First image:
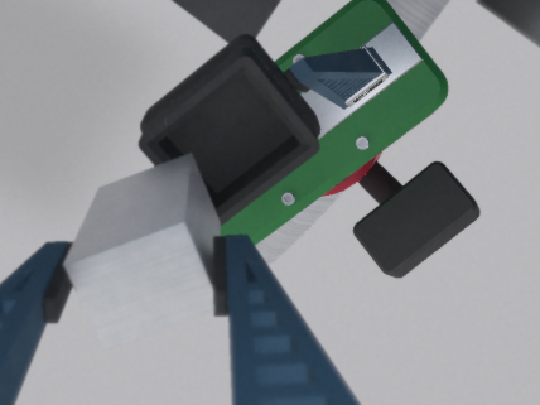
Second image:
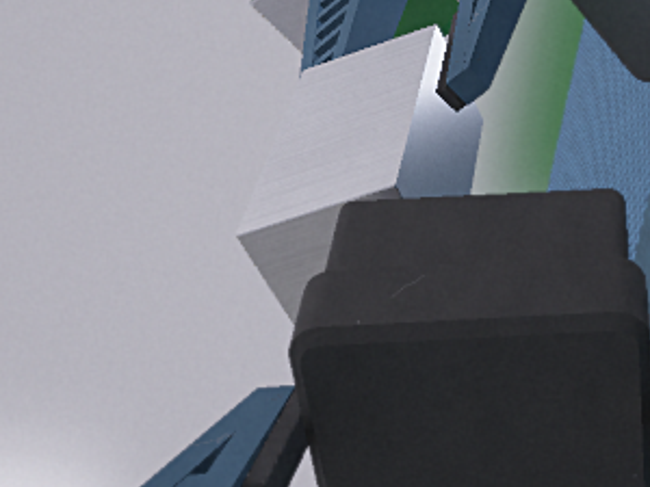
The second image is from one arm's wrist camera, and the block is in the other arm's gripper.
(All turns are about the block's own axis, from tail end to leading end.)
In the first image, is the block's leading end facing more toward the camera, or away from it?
away
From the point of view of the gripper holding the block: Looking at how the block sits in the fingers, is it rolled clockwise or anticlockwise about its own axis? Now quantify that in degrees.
19.0 degrees anticlockwise
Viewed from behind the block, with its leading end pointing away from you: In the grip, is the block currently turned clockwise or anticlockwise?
anticlockwise
